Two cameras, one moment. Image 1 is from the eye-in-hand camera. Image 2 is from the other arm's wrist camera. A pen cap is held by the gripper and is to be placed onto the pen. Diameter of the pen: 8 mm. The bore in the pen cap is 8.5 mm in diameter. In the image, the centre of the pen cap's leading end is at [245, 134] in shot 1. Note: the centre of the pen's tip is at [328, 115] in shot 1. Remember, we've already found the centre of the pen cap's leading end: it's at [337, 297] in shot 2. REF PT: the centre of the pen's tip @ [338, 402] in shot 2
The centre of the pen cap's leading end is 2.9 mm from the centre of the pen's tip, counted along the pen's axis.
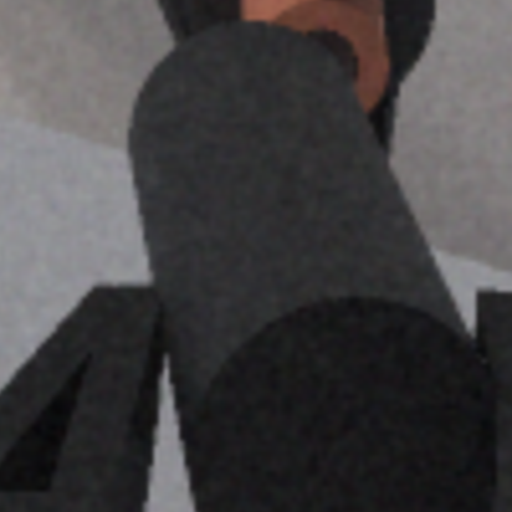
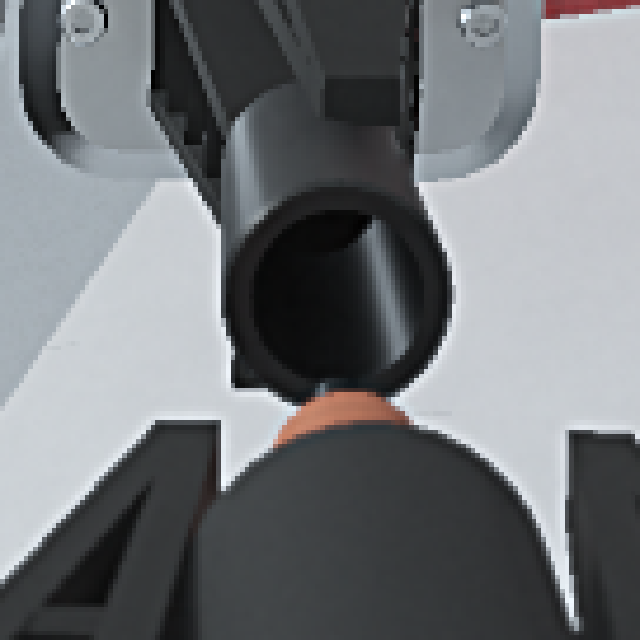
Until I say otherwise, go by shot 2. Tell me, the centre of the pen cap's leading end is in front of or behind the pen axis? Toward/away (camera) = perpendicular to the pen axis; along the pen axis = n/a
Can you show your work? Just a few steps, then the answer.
Shot 2: leading end at [337, 297], pen at [338, 402]
Shot 1: leading end at [245, 134], pen at [328, 115]
Let g be the gap along the axis, d the offset away from shot 2's camera, and s the offset to the right in shot 2
s ≈ 0.8 mm
In shot 2 it looks 4.9 mm out along the axis: 0.34 g - 0.94 d + 0.01 s = 4.9
In shot 1 it looks 0.2 mm out along the axis: 0.3 g + 0.32 d + 0.9 s = 0.2
Solving: g = 2.8 mm, d = -4.2 mm
Final answer: In front
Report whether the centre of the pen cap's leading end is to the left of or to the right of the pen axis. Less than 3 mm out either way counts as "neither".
neither
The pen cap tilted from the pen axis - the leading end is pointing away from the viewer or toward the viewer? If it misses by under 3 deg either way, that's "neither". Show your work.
Leading end at [337, 297]
30 mm back along its center line: [315, 187]
If it were straight, that would be at [312, 144]
The difference has a component of 41.8 px away from the viewer
At about 16.15 px/mm, that's 41.8 / 16.15 = 2.6 mm
Its tail end leans asin(2.6 / 30) = 5° that way, so its leading end points toward the viewer
Final answer: Toward
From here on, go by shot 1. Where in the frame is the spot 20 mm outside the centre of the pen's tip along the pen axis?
[349, 258]
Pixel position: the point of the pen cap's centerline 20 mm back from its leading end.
[294, 286]
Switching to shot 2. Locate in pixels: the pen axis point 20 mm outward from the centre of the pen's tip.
[319, 276]
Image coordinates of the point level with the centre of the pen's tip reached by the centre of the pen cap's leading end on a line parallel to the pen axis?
[340, 316]
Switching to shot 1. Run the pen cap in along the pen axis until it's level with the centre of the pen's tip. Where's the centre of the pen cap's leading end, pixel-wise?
[244, 116]
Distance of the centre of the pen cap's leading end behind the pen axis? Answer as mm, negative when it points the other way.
-0.5
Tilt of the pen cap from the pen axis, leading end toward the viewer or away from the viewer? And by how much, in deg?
1 deg toward
